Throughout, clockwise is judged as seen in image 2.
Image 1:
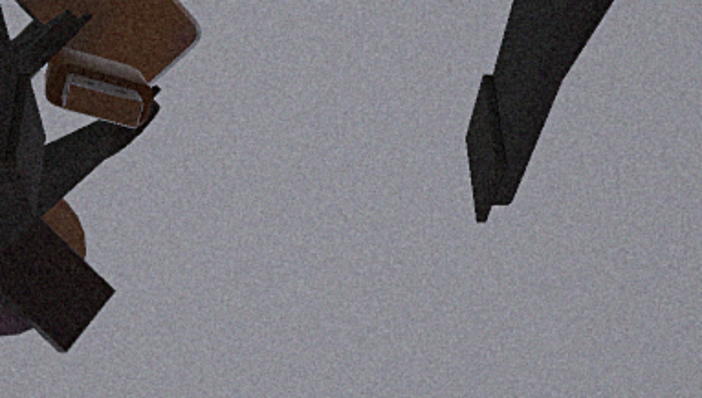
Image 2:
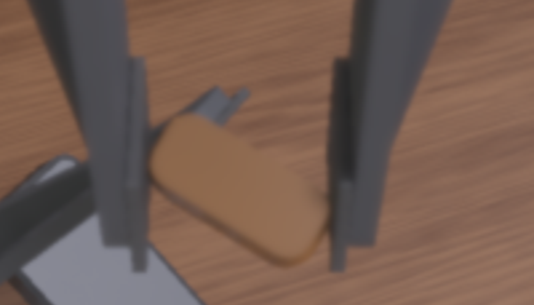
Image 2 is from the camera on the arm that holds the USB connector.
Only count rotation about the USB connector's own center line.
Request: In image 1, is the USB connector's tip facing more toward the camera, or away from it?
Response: toward
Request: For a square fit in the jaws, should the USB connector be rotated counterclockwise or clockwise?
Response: counterclockwise
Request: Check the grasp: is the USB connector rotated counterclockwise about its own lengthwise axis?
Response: no
